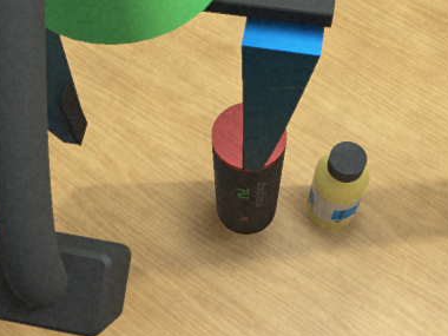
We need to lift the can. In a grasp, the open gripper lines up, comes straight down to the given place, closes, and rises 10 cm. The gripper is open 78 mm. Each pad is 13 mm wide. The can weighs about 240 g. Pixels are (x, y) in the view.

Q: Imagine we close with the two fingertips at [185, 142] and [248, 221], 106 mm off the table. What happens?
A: A finger catches its edge, and pushes it aside.
